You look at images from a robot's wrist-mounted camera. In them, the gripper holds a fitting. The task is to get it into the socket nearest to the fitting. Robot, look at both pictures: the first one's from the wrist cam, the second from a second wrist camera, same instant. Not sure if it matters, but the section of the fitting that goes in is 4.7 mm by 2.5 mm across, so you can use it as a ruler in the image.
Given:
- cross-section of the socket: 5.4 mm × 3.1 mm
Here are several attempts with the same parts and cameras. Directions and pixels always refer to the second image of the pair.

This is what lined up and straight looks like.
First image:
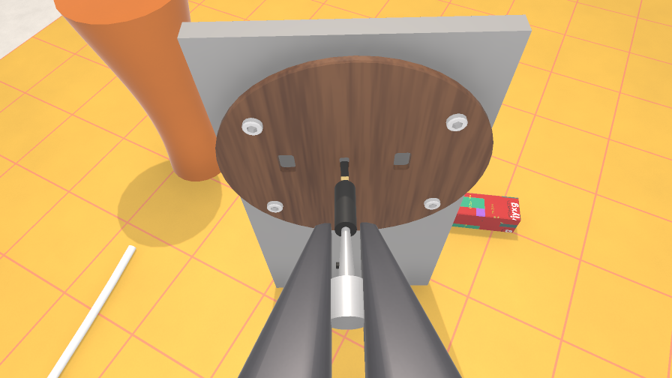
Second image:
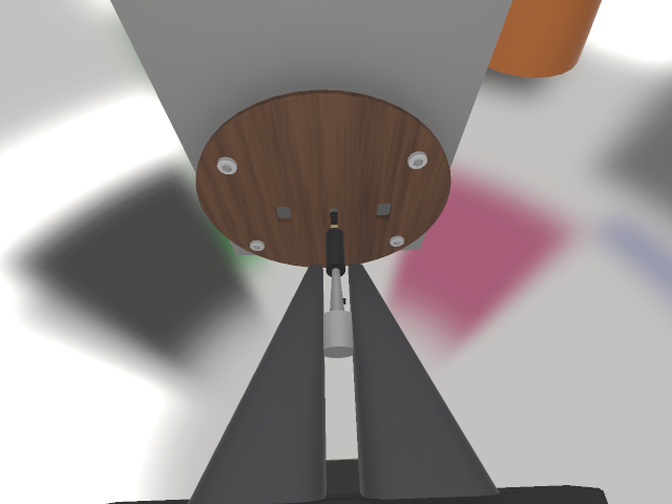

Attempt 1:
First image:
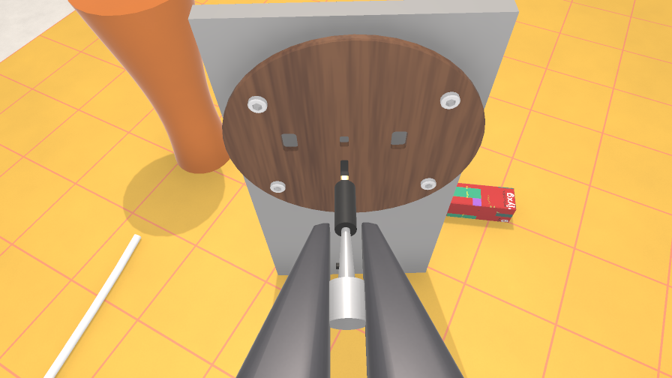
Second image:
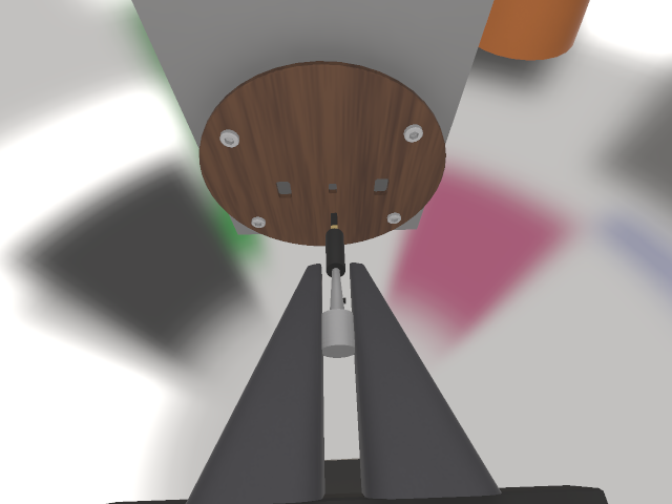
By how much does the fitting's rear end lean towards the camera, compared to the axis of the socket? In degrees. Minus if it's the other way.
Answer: +2
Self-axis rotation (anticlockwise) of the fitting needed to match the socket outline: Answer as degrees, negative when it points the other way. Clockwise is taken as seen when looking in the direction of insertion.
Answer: 0
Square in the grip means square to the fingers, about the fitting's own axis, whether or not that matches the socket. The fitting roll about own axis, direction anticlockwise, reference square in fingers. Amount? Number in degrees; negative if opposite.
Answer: 0
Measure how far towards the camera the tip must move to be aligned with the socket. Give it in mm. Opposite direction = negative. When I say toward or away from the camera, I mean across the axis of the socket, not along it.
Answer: +2.6
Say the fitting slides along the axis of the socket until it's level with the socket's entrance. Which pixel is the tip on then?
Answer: (333, 193)

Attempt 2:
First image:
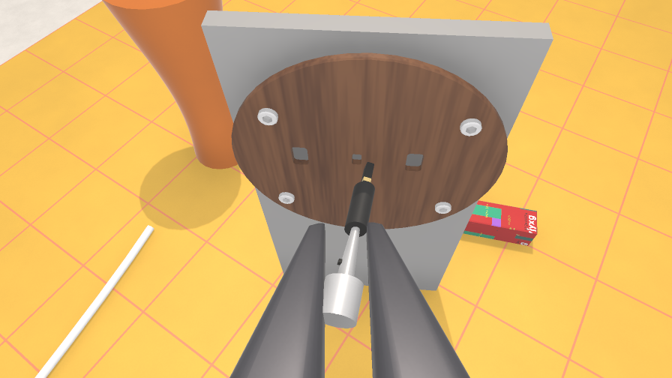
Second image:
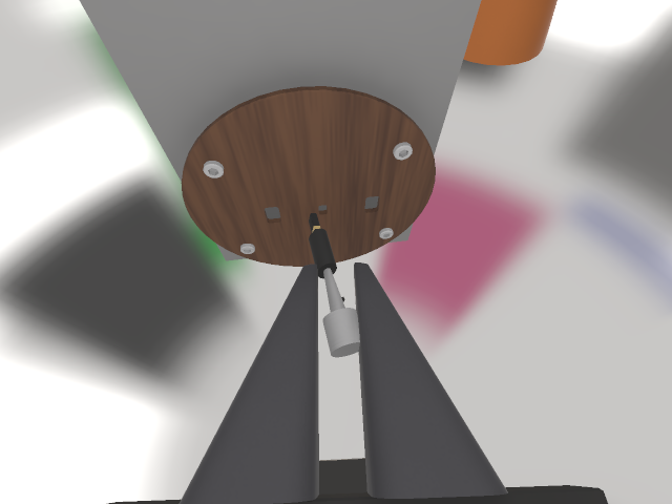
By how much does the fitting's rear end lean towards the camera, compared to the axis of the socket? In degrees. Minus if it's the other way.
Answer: 0
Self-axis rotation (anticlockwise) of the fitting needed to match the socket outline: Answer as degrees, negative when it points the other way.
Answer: +13
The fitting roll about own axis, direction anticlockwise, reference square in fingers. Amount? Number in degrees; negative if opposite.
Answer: -13
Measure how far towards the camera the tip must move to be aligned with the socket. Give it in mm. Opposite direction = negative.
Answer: +0.1
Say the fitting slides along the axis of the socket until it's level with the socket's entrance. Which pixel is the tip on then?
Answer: (311, 211)

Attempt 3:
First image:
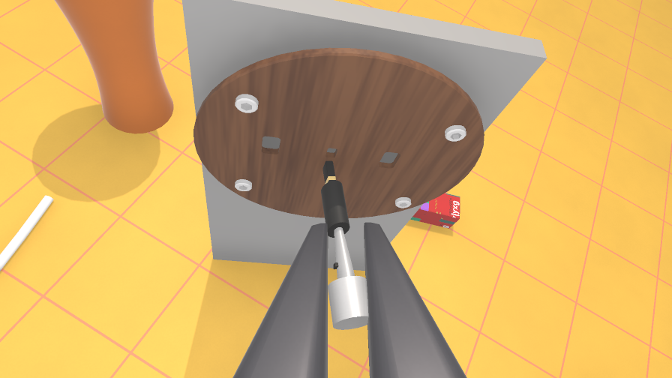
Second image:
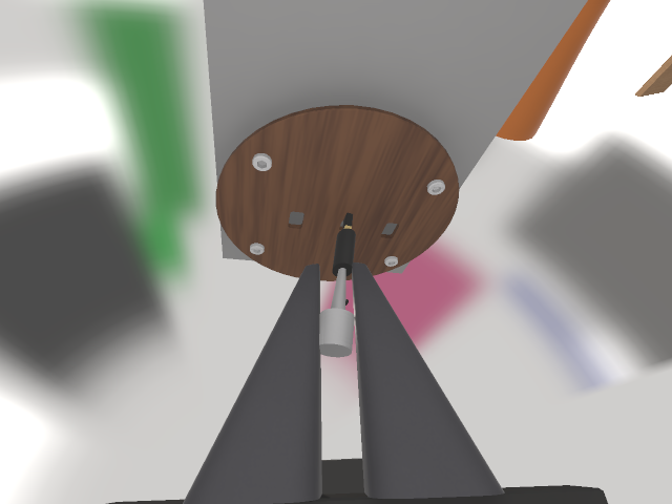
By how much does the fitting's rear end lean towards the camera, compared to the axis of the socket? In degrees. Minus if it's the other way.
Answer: -2
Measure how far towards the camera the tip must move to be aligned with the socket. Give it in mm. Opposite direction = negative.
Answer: -5.6
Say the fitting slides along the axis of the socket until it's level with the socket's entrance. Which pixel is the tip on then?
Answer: (348, 215)

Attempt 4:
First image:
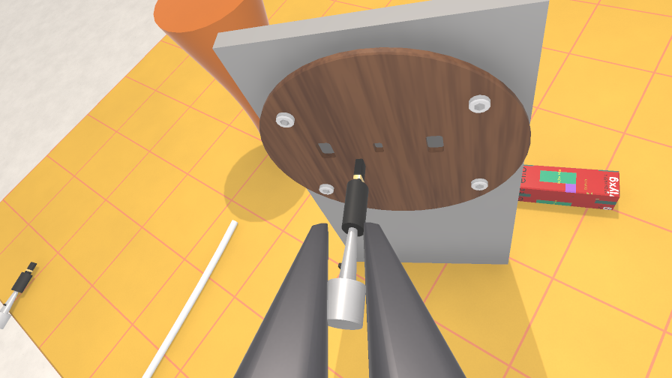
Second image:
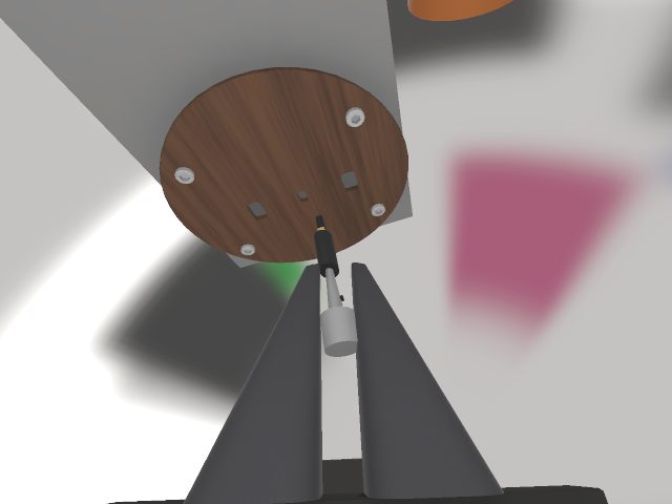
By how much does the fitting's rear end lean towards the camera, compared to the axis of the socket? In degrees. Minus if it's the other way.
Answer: 0
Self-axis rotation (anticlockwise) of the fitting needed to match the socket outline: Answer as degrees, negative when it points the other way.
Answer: 0
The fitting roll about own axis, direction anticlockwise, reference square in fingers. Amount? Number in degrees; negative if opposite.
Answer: +14
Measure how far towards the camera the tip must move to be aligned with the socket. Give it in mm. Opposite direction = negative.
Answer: +4.2
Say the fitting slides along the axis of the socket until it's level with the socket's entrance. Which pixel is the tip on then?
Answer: (317, 202)

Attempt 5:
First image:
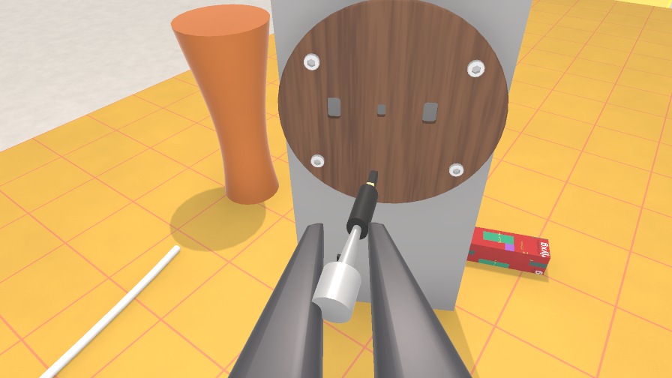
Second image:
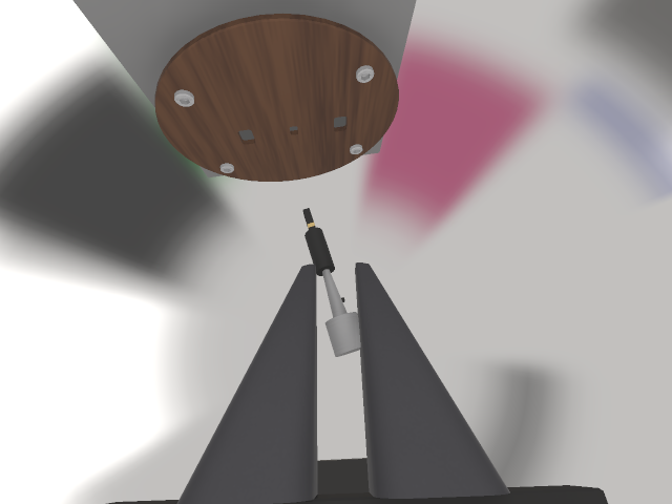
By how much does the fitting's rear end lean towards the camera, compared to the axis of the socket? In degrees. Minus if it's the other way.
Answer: +6
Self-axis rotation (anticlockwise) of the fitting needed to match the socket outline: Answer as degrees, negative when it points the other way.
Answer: +1
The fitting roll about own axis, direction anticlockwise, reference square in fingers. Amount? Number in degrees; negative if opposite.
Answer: 0
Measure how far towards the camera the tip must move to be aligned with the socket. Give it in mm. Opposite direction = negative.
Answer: -3.9
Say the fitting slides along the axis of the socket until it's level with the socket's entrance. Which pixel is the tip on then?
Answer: (293, 124)
